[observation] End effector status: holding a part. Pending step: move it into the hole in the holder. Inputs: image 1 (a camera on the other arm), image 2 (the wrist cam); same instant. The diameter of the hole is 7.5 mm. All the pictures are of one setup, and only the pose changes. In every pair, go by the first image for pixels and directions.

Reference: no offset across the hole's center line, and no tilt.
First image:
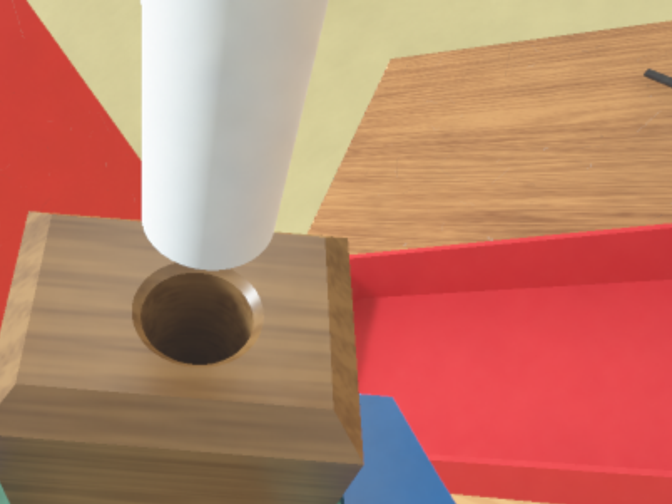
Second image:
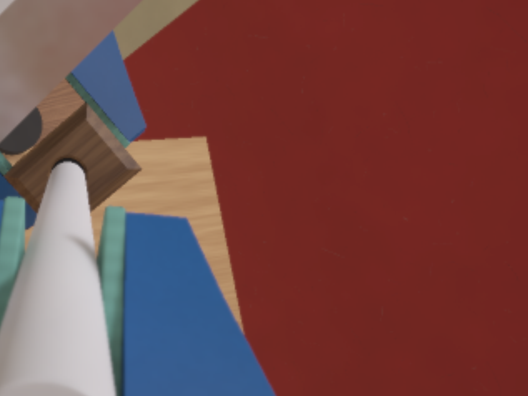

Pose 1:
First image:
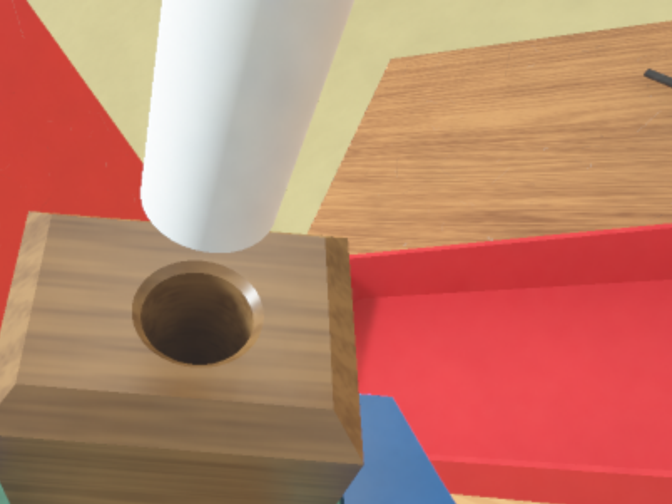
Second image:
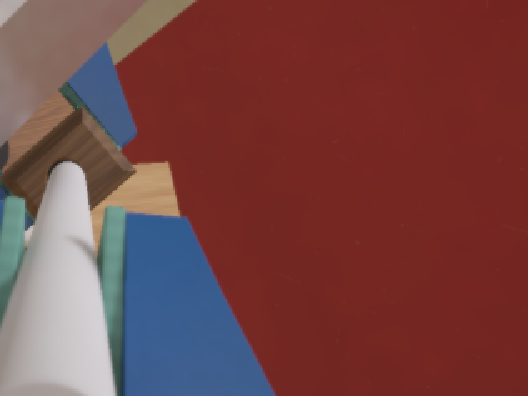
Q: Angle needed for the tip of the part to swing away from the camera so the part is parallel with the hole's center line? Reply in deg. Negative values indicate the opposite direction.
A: -0.2

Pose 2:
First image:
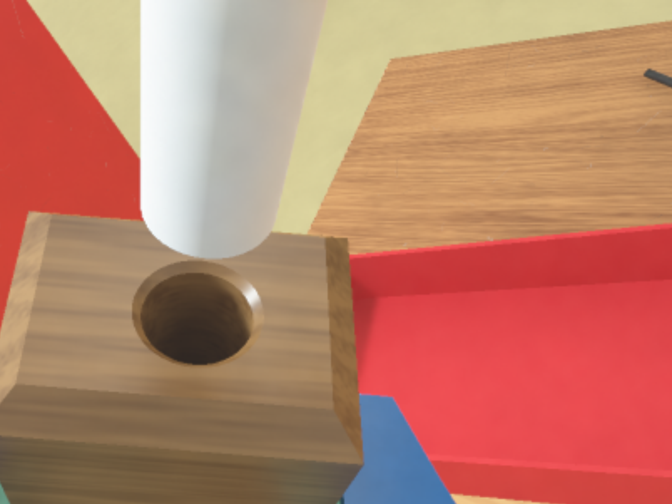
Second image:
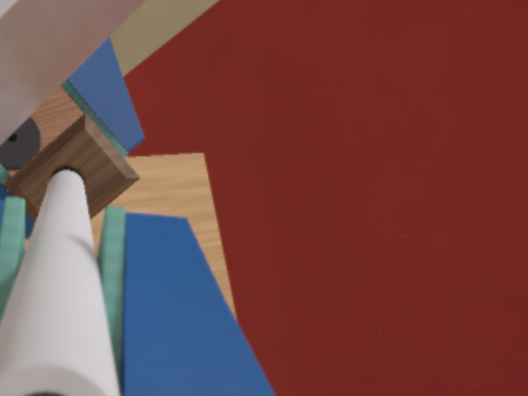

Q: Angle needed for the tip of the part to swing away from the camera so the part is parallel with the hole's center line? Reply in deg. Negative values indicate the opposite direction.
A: 0.2

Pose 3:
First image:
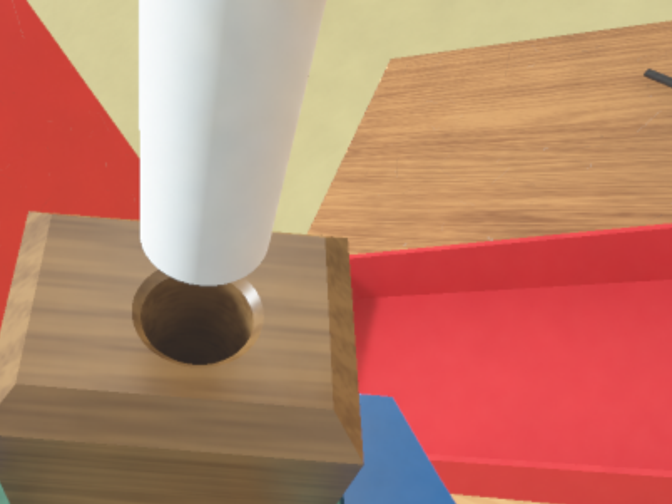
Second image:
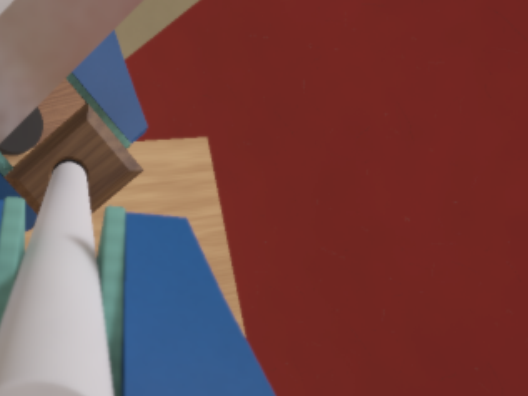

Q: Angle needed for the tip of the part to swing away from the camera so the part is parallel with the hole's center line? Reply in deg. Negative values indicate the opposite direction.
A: -0.1

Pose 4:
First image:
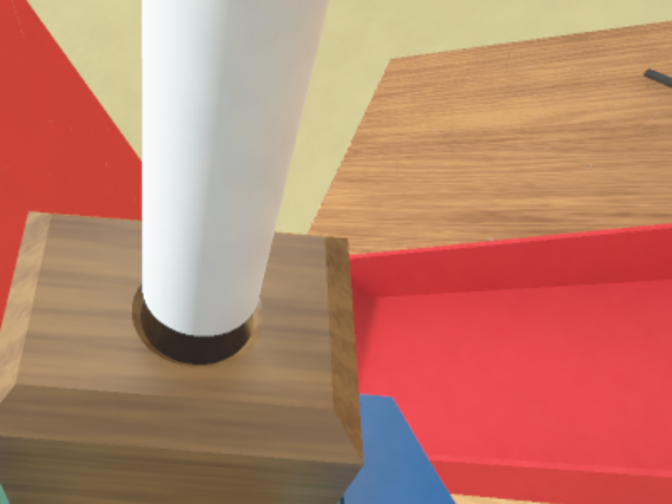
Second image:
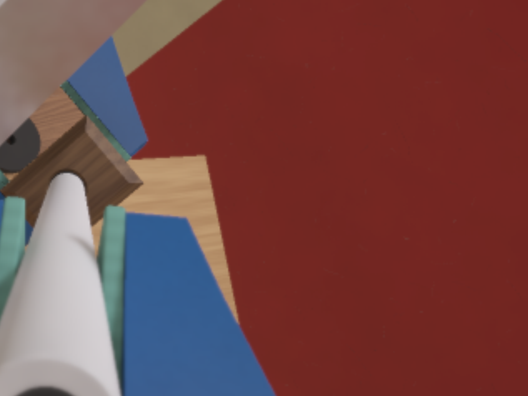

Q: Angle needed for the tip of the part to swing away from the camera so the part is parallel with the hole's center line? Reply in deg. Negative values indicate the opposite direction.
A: 0.0
